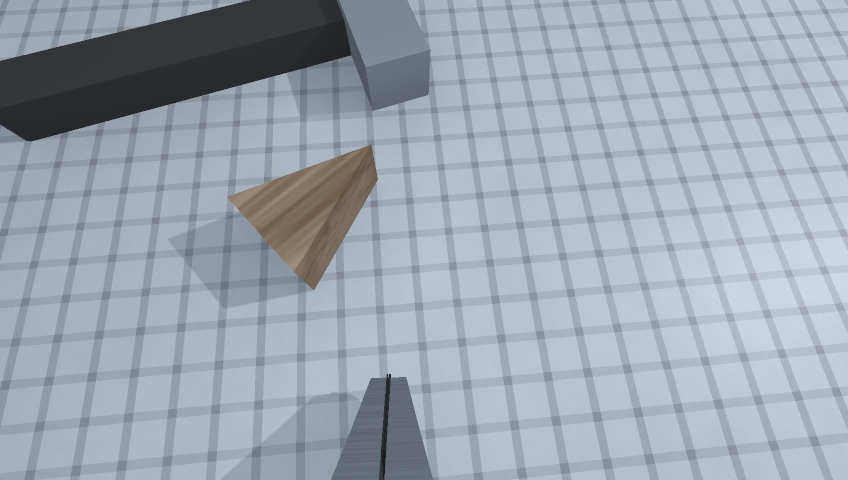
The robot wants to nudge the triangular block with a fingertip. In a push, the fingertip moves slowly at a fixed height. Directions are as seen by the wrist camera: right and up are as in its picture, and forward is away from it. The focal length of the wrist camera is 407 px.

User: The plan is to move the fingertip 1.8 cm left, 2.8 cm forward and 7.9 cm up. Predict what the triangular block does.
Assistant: It slides, and turns counterclockwise by about 20° (seen from above).

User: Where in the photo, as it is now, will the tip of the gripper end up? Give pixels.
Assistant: [352, 185]

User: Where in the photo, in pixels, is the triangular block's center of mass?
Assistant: [308, 217]

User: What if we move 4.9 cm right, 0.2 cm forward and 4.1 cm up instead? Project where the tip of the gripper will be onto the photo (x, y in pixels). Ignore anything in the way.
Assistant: [523, 278]

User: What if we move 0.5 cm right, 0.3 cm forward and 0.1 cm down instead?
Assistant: [404, 391]
